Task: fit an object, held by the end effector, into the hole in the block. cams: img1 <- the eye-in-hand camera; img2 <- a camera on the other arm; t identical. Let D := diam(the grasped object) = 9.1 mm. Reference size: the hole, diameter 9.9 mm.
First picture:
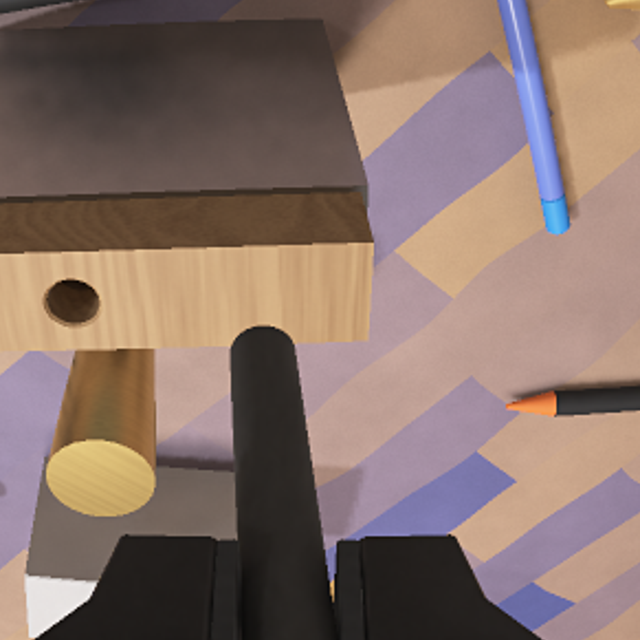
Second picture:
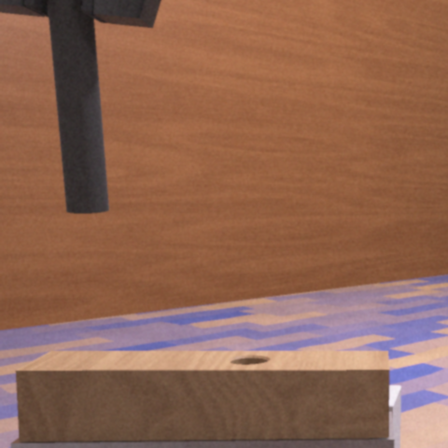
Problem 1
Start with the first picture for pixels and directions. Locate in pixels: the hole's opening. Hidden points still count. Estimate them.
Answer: (72, 303)

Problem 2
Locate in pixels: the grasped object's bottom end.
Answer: (262, 353)

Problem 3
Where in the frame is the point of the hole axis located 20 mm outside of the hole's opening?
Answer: (59, 374)

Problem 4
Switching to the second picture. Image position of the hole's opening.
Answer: (248, 359)

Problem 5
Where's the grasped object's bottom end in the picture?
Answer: (88, 210)

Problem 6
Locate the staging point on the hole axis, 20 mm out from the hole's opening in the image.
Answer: (248, 285)

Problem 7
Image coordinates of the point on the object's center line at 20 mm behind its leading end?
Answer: (80, 122)

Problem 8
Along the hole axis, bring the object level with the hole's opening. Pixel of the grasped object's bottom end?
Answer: (94, 378)

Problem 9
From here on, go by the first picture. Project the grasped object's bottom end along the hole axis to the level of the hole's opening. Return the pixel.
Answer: (253, 207)

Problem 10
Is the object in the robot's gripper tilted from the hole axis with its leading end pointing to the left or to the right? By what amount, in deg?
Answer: 0.4 deg right

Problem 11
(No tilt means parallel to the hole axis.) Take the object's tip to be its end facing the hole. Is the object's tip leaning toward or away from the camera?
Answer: It's leaning away from the camera.

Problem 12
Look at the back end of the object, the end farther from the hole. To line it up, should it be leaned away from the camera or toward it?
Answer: Away

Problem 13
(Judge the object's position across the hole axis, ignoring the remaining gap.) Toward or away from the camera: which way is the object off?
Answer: Toward the camera

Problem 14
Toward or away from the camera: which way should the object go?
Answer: Away from the camera
